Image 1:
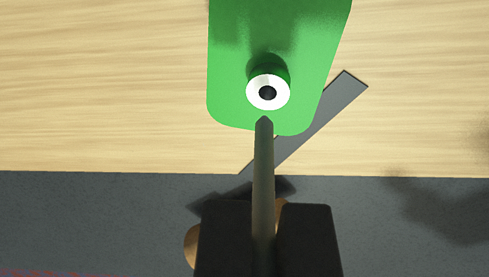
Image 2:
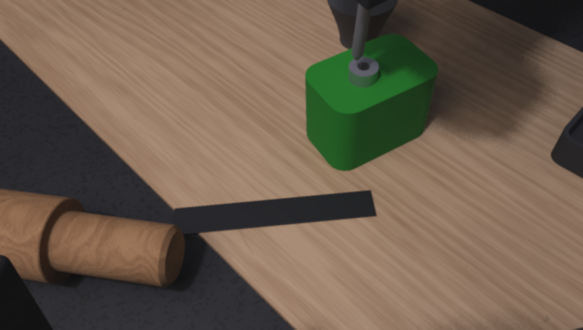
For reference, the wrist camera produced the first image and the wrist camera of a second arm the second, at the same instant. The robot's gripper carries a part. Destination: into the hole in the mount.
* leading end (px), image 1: (264,118)
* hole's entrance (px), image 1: (267,93)
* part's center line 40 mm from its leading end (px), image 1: (263,232)
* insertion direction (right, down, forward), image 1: [0.14, -0.69, 0.71]
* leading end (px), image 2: (356,58)
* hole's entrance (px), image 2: (363,66)
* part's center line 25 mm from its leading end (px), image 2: (363,15)
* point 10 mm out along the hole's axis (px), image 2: (365,49)
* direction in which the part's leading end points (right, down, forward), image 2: [-0.01, 0.57, 0.82]
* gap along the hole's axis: 6.9 mm
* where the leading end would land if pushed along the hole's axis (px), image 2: (355,70)
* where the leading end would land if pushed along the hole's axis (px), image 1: (266,104)

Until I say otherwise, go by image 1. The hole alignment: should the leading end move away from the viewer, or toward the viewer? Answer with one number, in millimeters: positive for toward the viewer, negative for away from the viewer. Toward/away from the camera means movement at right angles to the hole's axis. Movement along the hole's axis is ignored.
4.7

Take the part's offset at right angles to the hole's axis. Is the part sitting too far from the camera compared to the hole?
Yes
